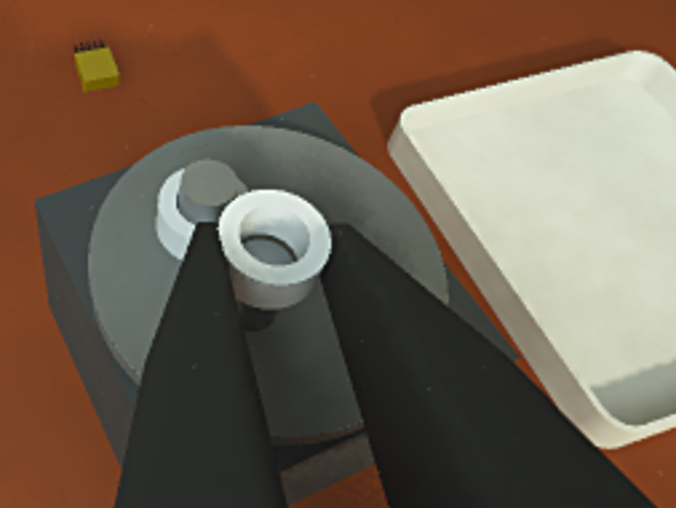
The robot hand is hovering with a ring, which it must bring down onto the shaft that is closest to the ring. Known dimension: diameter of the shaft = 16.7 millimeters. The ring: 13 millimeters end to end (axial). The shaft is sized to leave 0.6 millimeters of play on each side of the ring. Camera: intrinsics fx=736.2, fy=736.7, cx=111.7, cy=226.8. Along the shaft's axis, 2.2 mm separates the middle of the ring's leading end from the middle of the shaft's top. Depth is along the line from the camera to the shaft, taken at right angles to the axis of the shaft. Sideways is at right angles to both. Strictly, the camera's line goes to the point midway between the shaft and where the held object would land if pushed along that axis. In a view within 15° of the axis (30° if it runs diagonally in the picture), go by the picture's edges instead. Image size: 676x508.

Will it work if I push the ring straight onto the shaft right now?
Yes. It's lined up and straight, so guide it straight on.
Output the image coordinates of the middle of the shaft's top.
(263, 265)
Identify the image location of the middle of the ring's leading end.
(264, 262)
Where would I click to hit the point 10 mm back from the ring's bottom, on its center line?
(271, 242)
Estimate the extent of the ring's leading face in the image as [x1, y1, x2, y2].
[212, 218, 317, 309]
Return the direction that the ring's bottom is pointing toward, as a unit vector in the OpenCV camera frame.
[-0.01, 0.55, 0.84]
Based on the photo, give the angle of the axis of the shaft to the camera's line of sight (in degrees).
32 deg
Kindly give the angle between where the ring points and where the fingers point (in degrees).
68 deg
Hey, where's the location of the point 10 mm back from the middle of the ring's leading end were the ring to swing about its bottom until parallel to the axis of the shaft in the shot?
(271, 242)
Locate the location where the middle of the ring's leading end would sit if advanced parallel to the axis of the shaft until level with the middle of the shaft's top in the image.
(263, 266)
